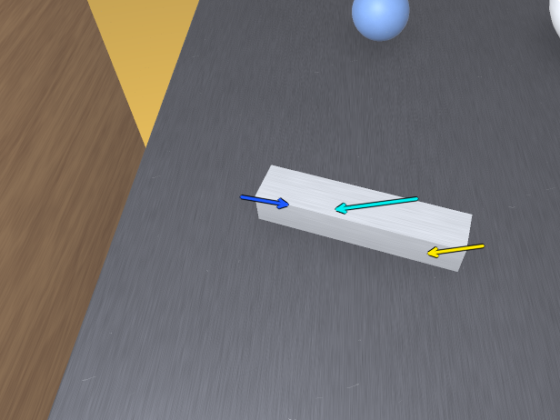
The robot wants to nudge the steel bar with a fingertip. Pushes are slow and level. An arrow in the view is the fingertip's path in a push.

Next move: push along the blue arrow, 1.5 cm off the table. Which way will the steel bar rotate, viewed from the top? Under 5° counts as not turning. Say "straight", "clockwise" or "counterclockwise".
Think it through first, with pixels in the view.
The push goes from (241, 196) to (286, 204).
In the view, it goes mostly right.
The center of mass is at (361, 216).
The push's line passes through the center of mass.
Pushing right, through the center of mass, slides it with almost no turn.
Answer: straight
